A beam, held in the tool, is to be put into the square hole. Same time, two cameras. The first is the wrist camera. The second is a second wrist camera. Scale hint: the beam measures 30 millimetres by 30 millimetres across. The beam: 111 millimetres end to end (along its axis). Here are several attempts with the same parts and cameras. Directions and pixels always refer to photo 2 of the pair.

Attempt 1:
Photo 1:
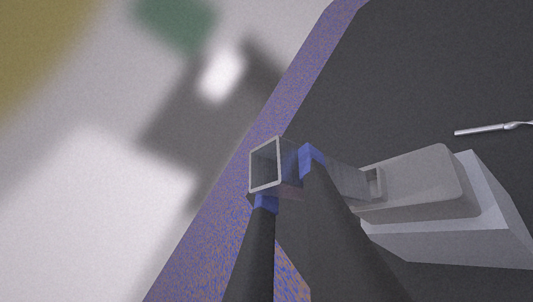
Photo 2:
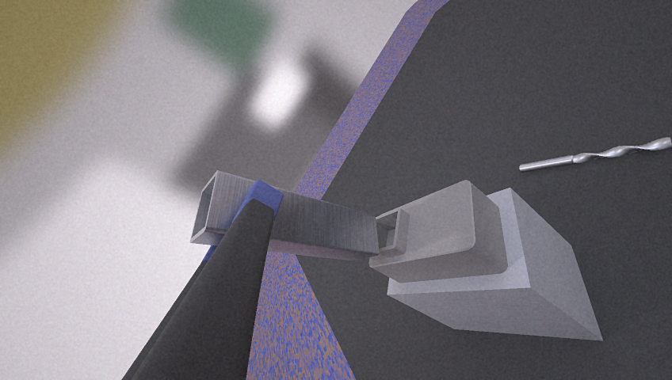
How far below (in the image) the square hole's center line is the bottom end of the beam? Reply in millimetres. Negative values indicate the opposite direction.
12.6

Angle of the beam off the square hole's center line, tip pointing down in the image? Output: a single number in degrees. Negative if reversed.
-13

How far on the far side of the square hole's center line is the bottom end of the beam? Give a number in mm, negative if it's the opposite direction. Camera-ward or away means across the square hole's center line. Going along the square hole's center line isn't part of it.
-9.1

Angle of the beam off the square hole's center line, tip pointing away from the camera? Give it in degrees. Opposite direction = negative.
17

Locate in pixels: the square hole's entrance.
(381, 231)

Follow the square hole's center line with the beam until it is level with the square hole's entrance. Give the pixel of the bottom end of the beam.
(379, 248)

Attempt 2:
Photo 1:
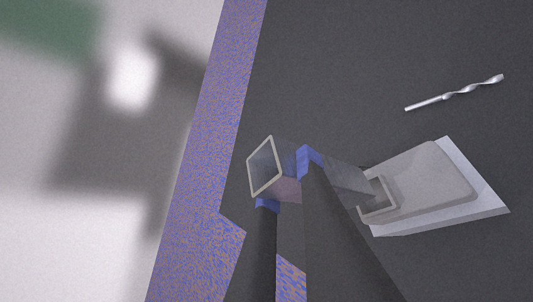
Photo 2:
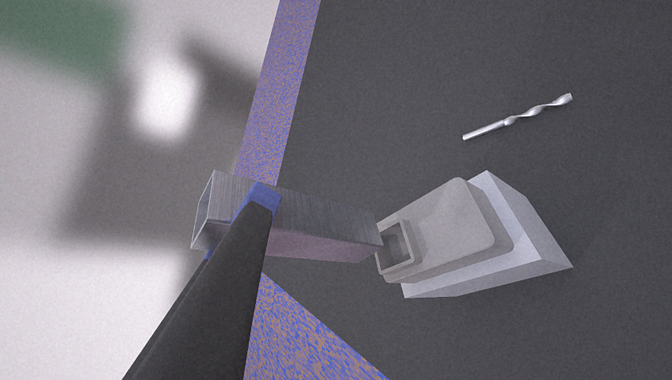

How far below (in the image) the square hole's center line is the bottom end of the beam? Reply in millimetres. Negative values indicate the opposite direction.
-3.6

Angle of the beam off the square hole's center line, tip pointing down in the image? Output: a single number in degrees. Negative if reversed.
0

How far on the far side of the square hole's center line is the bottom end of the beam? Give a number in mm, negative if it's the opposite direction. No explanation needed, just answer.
1.9

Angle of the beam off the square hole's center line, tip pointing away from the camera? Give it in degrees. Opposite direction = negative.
0

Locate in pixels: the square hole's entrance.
(390, 246)

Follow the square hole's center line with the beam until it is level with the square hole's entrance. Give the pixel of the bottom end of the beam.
(388, 241)
